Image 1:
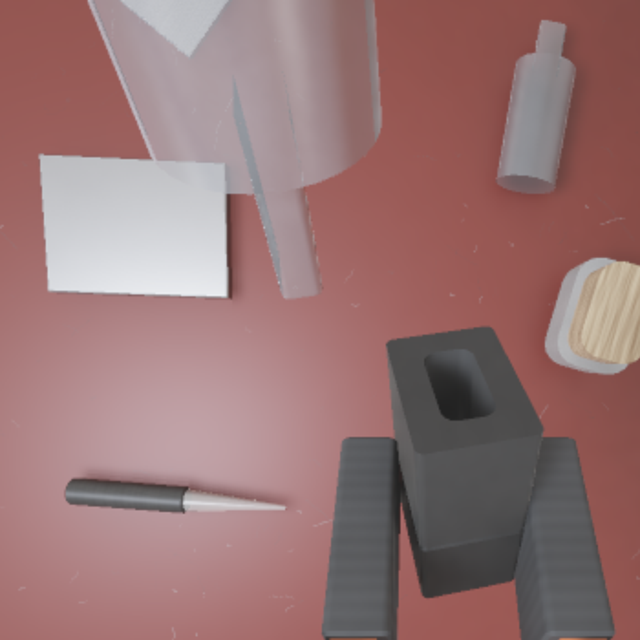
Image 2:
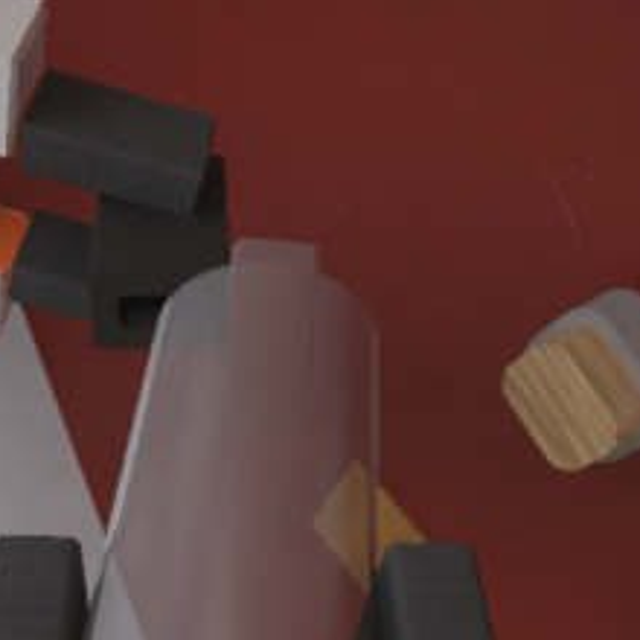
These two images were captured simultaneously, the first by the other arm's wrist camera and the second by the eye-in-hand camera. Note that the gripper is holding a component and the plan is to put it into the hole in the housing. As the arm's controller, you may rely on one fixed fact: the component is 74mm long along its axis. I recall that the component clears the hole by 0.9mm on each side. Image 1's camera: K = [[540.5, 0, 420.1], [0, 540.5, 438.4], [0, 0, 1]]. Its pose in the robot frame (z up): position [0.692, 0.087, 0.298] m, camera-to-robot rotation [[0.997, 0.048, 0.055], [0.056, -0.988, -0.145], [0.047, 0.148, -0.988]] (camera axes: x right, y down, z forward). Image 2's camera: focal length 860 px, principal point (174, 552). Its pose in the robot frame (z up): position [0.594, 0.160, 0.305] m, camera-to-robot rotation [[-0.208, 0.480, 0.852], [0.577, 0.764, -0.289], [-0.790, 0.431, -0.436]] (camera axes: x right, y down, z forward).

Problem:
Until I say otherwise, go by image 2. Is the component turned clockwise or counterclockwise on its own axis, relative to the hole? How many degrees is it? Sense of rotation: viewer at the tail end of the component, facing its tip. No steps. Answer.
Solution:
0.2° counterclockwise
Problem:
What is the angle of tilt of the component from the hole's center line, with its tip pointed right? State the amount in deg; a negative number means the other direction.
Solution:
7.4
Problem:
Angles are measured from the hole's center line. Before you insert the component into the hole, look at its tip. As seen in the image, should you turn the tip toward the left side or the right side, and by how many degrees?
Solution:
The left side, 7.4 degrees
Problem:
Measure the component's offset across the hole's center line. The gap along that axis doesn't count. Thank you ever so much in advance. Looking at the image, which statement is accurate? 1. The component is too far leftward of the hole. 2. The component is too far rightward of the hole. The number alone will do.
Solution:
2
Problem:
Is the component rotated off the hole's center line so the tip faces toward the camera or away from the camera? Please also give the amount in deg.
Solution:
1.0° away
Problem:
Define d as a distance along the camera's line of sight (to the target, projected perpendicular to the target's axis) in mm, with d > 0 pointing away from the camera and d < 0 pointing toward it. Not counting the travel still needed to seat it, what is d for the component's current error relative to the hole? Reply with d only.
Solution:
-17
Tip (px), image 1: (299, 270)
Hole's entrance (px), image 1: (458, 382)
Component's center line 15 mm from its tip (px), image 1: (275, 161)
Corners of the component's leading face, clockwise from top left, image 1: (278, 247), (314, 243), (323, 294), (283, 300)
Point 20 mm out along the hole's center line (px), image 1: (462, 239)
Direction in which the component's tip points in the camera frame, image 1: [0.01, 0.59, 0.81]
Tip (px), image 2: (276, 256)
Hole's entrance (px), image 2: (159, 313)
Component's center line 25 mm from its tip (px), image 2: (262, 372)
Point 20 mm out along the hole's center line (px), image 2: (156, 396)
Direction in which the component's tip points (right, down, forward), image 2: [0.14, -0.80, 0.58]
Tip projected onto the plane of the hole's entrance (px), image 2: (273, 218)
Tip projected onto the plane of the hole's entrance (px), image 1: (311, 327)
